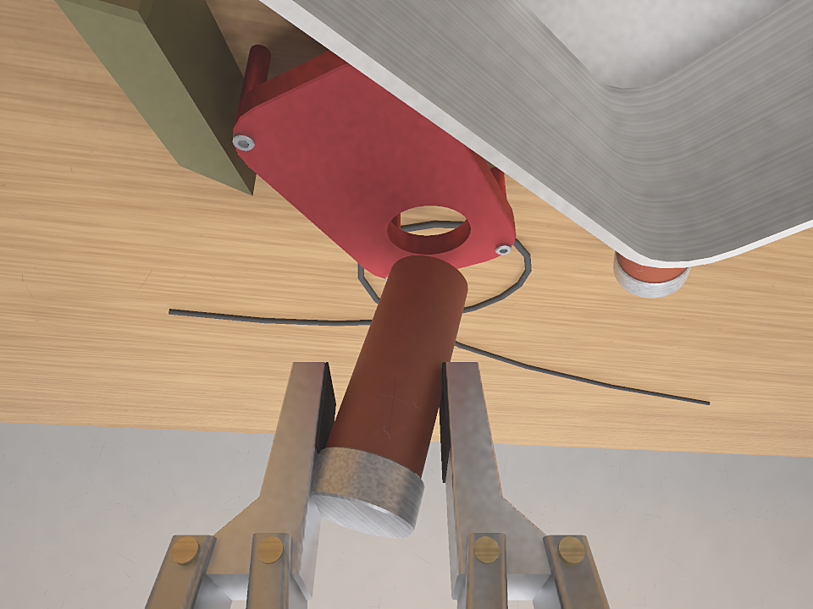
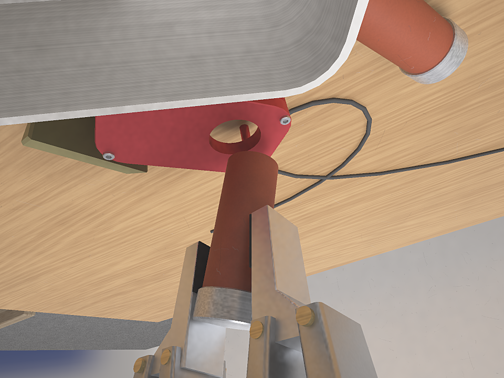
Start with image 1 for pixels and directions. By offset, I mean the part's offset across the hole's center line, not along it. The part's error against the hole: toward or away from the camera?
Away

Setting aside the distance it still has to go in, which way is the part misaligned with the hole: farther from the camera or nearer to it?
Farther

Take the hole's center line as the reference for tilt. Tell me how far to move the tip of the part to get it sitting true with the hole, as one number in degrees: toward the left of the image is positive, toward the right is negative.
14°

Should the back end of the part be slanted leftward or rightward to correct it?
It should be slanted rightward.

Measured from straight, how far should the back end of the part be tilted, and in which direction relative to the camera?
10°, away from the camera
